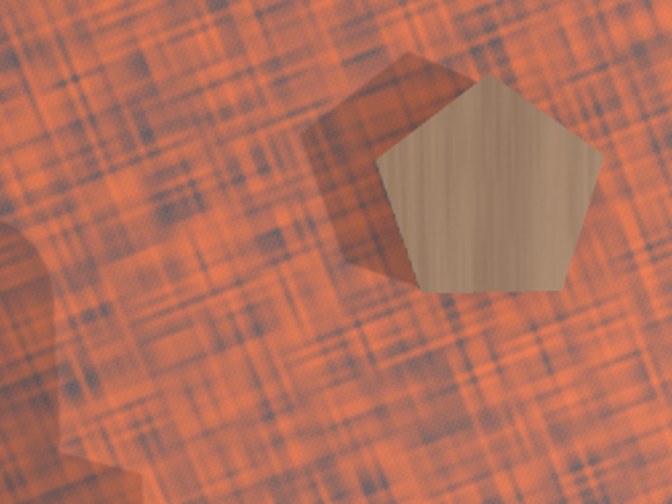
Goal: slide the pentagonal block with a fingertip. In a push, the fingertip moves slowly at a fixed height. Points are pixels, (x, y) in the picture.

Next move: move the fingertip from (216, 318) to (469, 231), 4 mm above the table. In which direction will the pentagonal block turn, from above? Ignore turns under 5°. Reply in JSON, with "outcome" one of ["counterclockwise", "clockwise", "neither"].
{"outcome": "counterclockwise"}
